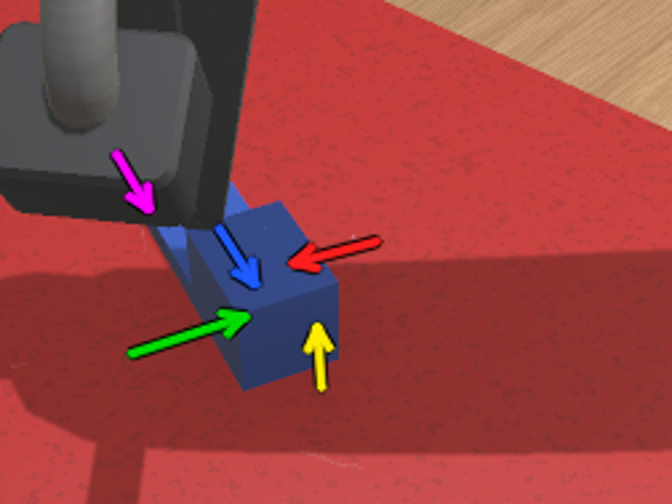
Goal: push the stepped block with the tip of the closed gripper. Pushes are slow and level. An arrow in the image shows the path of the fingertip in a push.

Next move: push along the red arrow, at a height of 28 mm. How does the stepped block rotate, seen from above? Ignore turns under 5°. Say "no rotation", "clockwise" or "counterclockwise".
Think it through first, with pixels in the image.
The push goes from [376, 241] to [293, 263].
In the image, it goes mostly left.
The center of mass is at [246, 276]. Projected to the push's height, it's at [244, 245].
The push's line passes below the center of mass.
Pushing left, below the center of mass, turns it clockwise.
Answer: clockwise
